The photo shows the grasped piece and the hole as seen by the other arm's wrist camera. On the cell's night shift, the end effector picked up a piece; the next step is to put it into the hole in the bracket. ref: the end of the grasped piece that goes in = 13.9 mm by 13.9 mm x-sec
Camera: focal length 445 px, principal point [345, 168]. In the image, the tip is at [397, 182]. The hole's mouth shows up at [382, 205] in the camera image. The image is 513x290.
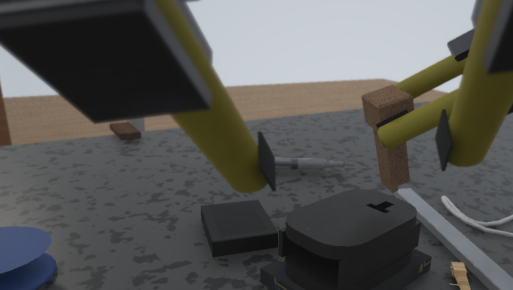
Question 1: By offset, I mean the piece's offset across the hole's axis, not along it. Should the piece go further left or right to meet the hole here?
left
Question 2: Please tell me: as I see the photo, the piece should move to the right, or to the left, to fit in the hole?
To the left
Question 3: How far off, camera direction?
2.8 mm too far from the camera.
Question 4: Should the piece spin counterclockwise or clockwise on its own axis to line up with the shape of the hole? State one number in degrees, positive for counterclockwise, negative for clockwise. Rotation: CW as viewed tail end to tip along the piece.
25
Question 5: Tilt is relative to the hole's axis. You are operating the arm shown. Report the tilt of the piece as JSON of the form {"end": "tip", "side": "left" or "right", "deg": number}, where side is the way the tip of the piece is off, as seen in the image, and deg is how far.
{"end": "tip", "side": "right", "deg": 11}
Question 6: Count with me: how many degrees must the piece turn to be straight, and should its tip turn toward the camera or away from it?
16 degrees, toward the camera.
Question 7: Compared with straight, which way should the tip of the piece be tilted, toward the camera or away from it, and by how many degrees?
Toward the camera, 16°
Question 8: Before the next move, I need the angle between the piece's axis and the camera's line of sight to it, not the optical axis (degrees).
54
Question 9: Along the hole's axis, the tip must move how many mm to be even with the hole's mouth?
14.2 mm
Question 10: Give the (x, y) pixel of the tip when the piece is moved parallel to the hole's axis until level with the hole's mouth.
[394, 205]
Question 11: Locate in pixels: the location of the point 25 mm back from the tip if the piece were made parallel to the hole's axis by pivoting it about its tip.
[401, 141]
